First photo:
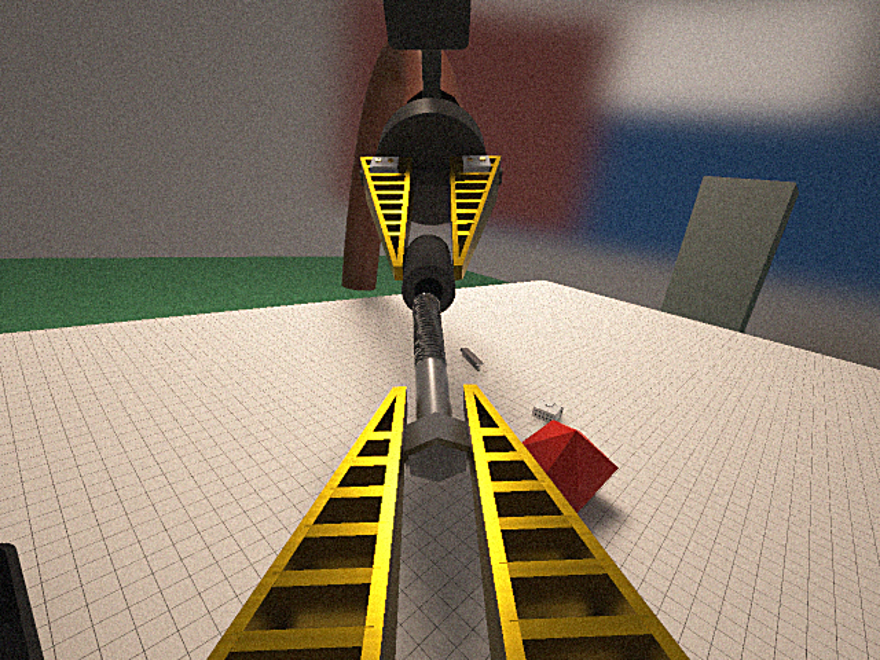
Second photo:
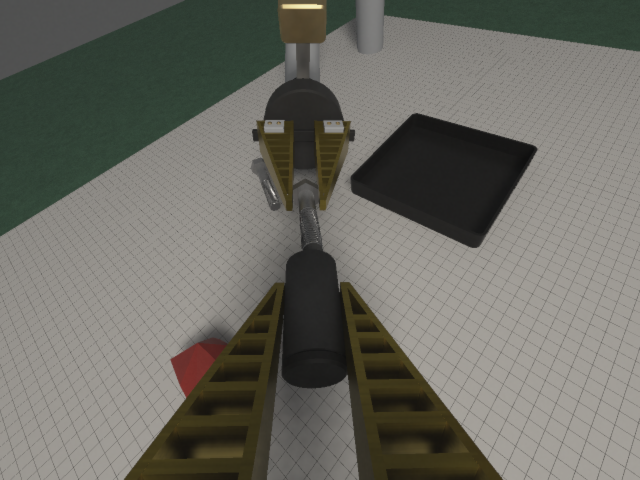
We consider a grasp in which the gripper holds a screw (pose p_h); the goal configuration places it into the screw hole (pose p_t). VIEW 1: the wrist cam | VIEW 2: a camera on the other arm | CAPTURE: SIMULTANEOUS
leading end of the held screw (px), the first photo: x=425, y=304
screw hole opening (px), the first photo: x=428, y=291
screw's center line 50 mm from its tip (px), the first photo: x=432, y=388
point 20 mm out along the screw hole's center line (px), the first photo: x=429, y=310
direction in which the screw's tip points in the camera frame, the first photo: [-0.07, -0.62, 0.78]
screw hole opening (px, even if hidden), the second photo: x=311, y=266
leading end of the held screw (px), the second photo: x=312, y=251
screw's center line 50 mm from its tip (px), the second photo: x=307, y=208
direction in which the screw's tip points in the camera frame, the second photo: [0.09, 0.54, -0.84]
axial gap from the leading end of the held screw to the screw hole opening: 12 mm
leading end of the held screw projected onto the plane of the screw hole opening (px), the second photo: x=313, y=267
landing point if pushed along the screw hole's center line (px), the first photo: x=426, y=293
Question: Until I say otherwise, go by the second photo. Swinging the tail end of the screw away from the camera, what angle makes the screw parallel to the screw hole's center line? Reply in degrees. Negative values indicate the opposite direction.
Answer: -11
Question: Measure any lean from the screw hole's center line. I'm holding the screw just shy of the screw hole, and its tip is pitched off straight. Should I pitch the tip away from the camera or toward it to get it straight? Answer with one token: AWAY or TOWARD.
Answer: AWAY
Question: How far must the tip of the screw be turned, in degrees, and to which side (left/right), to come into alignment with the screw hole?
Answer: 3 degrees, left
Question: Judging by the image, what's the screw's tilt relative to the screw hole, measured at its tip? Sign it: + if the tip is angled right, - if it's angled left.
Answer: 3°
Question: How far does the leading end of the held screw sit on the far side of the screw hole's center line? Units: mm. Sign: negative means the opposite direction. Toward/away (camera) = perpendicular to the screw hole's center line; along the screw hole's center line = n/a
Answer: 1
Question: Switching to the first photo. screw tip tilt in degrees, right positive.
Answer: -2
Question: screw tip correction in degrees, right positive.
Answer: 2
